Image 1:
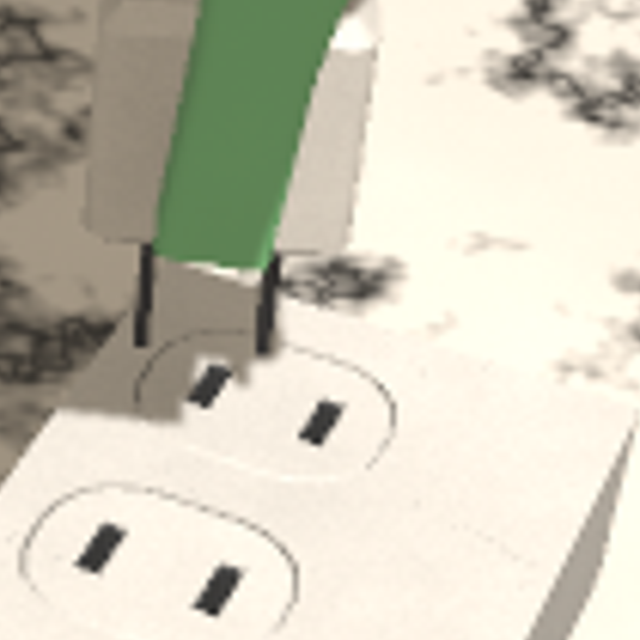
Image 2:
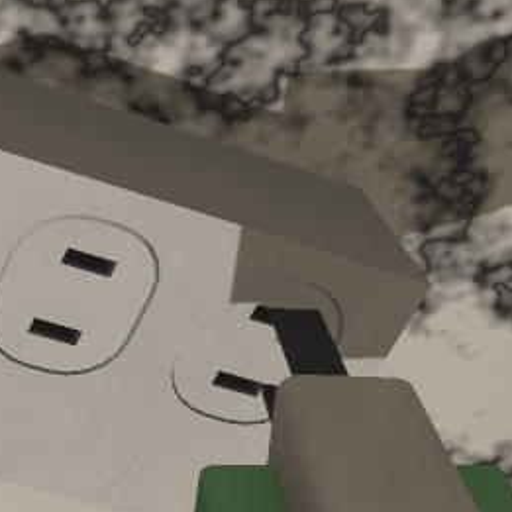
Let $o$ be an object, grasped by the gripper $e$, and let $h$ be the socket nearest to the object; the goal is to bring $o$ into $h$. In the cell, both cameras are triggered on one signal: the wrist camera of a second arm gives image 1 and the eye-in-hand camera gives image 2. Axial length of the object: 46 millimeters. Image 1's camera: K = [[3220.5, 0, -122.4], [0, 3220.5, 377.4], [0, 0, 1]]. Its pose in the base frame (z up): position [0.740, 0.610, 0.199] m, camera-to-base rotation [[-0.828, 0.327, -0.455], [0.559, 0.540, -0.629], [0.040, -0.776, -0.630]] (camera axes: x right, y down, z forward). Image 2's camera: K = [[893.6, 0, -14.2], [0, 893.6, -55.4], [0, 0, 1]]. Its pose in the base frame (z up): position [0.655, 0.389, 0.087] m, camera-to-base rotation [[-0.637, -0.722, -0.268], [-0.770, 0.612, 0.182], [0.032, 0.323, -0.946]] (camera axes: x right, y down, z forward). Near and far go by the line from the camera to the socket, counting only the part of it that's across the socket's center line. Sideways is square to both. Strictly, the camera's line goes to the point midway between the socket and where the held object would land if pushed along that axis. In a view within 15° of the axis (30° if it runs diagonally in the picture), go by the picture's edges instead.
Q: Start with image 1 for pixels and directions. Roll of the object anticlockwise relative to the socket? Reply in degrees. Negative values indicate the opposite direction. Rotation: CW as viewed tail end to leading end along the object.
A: +21
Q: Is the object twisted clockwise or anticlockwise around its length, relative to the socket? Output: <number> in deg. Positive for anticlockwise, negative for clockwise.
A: +21
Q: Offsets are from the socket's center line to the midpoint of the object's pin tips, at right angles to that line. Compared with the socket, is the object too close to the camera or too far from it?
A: Too far
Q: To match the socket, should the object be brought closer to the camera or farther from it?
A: Closer
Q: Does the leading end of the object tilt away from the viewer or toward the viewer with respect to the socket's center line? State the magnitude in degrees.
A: away, 4°
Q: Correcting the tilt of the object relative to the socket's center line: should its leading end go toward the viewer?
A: yes
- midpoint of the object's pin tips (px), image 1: [201, 333]
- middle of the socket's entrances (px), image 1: [265, 403]
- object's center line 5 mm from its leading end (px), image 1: [205, 297]
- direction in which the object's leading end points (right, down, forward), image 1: [-0.01, 0.73, 0.69]
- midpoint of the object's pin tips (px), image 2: [289, 350]
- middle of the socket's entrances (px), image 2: [256, 351]
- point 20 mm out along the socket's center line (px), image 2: [307, 471]
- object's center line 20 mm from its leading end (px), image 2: [337, 478]
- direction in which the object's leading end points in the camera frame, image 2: [0.04, -0.30, 0.95]
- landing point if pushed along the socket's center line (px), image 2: [270, 309]
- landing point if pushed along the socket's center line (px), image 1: [194, 390]
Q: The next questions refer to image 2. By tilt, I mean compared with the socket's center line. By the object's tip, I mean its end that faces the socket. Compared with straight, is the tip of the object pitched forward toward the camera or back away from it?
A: The tip is pitched back away from the camera.
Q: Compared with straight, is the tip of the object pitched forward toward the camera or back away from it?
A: The tip is pitched back away from the camera.
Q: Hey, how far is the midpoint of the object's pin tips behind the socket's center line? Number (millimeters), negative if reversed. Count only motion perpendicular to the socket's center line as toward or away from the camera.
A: -6.4
